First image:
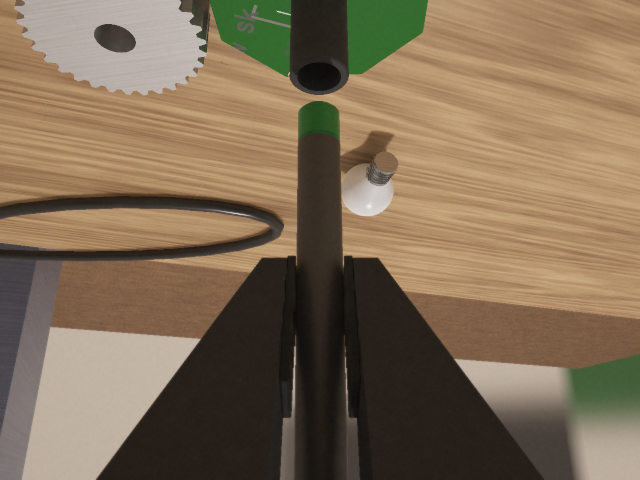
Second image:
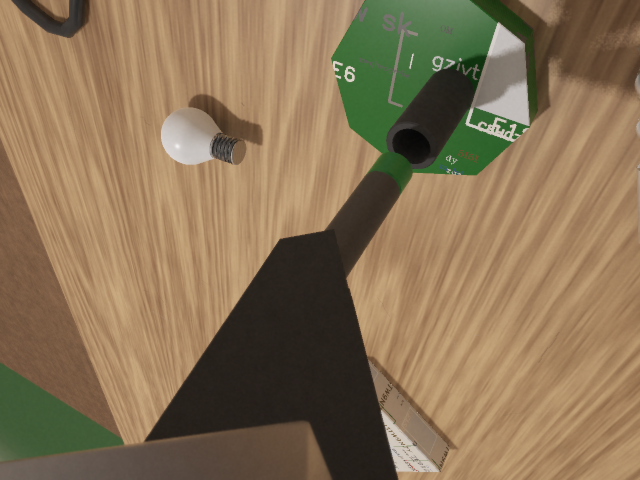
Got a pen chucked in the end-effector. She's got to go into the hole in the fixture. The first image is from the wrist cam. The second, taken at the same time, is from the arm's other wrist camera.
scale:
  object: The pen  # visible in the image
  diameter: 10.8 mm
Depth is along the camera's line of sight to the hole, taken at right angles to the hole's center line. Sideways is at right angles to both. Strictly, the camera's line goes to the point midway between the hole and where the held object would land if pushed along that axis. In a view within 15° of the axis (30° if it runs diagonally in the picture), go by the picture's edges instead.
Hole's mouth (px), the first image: (319,77)
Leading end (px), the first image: (318,111)
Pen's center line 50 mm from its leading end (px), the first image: (319,294)
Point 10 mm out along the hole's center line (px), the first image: (319,108)
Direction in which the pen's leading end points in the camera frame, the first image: [-0.01, -0.92, 0.40]
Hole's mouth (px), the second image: (411,146)
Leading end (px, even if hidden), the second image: (395,166)
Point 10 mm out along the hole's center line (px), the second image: (397,165)
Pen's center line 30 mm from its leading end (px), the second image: (349,233)
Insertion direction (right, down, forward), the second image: [0.47, -0.62, 0.62]
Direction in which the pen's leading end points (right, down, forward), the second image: [0.46, -0.63, 0.62]
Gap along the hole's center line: 10.8 mm
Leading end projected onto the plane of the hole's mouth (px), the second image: (410,146)
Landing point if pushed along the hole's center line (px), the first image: (318,77)
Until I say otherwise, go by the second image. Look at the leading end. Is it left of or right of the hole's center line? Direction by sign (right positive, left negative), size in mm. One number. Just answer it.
-0.3
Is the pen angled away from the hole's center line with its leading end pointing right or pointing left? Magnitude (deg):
Left, 0.5°
